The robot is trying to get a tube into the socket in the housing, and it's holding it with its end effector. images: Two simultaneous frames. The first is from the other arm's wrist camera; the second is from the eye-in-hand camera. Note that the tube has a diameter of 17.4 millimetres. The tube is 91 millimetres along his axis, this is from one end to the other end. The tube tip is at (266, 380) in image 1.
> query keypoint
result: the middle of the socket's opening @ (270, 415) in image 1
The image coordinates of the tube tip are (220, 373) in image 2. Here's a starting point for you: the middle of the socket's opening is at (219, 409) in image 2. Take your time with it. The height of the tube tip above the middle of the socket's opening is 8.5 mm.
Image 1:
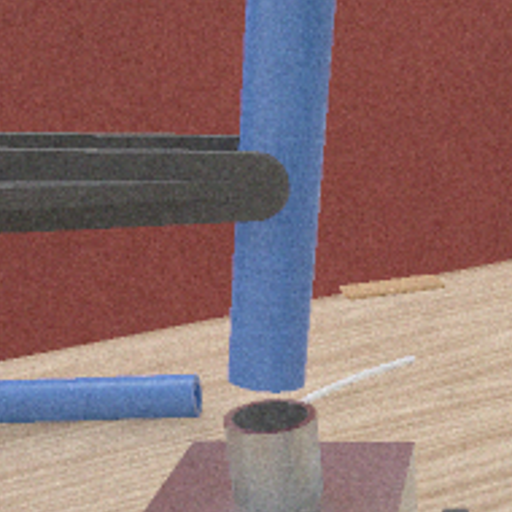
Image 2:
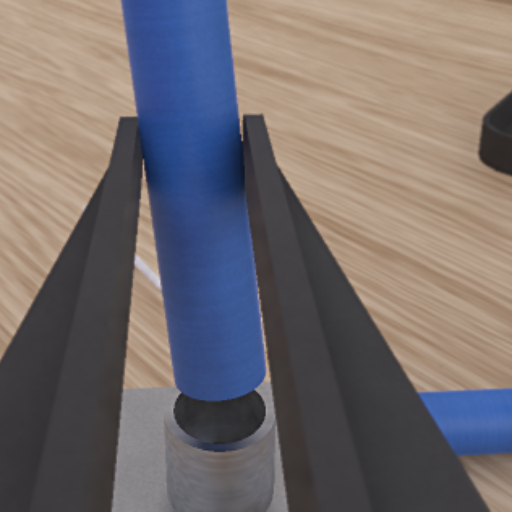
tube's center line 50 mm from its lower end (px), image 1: (281, 148)
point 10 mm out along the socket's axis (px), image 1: (265, 374)
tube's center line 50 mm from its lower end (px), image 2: (188, 116)
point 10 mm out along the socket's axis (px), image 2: (219, 367)
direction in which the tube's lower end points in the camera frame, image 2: [0.12, 0.96, 0.26]
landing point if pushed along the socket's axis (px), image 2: (220, 409)
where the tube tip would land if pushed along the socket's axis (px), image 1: (270, 416)

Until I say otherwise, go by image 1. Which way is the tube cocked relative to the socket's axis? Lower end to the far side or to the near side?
near side

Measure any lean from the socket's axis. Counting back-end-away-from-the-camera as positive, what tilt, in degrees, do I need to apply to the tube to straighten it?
-3 degrees

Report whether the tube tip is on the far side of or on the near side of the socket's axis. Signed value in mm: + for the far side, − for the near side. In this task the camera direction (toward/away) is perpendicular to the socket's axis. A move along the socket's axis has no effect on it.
0

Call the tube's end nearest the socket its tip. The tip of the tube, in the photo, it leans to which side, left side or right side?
left

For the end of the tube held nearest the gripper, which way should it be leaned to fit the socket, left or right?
left
